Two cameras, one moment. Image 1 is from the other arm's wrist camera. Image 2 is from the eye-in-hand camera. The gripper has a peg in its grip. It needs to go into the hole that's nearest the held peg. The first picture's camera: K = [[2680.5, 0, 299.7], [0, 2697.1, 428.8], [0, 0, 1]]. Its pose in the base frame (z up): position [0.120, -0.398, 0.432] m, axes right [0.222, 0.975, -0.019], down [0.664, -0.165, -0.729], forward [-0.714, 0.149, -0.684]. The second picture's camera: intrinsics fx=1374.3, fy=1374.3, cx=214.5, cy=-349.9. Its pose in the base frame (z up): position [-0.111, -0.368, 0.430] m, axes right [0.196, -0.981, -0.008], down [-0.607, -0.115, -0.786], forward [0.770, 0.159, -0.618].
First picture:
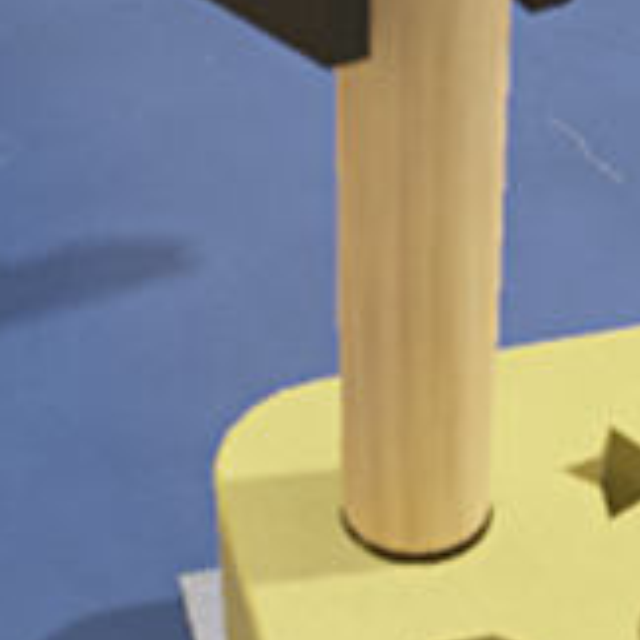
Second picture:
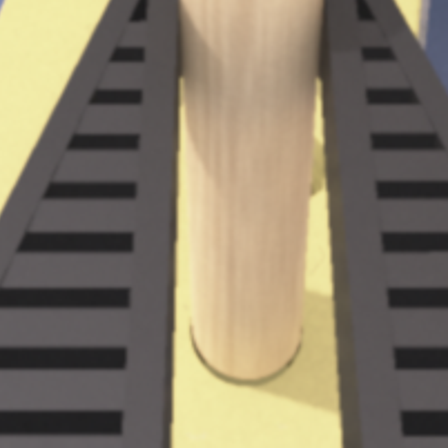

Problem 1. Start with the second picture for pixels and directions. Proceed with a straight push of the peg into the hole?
Yes. It's lined up and straight, so push it straight in.
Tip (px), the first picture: (415, 498)
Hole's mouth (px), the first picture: (416, 511)
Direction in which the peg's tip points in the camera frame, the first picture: [0.02, 0.73, 0.68]
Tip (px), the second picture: (247, 321)
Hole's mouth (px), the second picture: (246, 328)
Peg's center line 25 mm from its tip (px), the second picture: (248, 205)
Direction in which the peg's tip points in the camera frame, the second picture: [0.01, 0.78, 0.62]
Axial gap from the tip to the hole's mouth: 1.6 mm
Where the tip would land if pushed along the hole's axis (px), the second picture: (247, 328)
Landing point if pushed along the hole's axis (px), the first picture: (415, 511)
